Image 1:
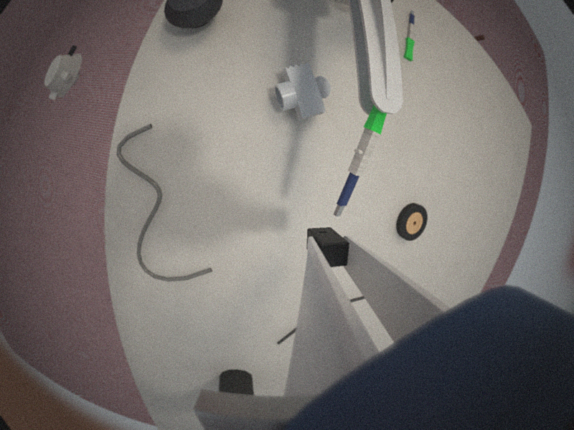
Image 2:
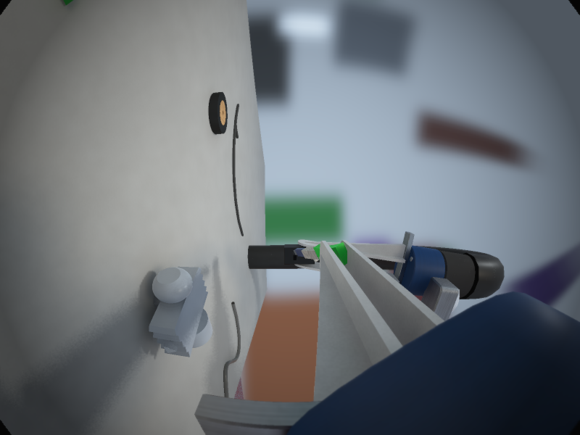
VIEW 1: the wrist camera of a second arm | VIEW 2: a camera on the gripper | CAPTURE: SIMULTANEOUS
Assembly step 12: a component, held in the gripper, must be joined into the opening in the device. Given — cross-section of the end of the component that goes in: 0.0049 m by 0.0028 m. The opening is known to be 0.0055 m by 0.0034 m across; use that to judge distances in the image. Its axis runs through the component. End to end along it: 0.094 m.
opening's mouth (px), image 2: [294, 257]
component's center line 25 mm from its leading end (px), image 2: [304, 252]
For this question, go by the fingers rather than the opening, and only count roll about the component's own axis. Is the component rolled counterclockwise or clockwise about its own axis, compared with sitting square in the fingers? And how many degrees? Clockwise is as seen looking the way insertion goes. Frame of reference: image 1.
Can't tell exactly from this view: somewhere between 15 degrees counterclockwise and 65 degrees counterclockwise. I'd look again from closer, or from another side.
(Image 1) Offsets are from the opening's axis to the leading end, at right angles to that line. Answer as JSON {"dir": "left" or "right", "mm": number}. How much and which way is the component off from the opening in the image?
{"dir": "right", "mm": 8.9}
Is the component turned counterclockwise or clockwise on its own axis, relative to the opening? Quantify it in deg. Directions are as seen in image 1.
Can't tell exactly from this view: probably between 21 degrees counterclockwise and 71 degrees counterclockwise. I'd look again from closer, or from another side.
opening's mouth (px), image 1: [322, 232]
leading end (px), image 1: [336, 215]
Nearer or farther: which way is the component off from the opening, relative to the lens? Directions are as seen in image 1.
Farther
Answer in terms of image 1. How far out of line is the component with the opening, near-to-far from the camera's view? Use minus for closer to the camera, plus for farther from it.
+3.0 mm
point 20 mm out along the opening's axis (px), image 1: [324, 203]
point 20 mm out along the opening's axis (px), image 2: [295, 263]
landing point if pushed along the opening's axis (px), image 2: [295, 249]
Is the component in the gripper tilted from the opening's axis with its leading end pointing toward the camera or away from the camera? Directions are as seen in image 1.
away
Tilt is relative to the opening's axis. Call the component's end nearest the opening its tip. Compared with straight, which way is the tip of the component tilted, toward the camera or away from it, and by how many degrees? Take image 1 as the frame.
Away from the camera, 11°
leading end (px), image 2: [295, 252]
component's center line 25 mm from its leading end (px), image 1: [351, 182]
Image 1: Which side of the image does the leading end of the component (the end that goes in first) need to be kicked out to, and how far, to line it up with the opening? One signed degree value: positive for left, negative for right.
-19°
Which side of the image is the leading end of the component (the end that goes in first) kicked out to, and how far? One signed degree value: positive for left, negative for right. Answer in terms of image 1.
19°
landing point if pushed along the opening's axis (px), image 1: [335, 231]
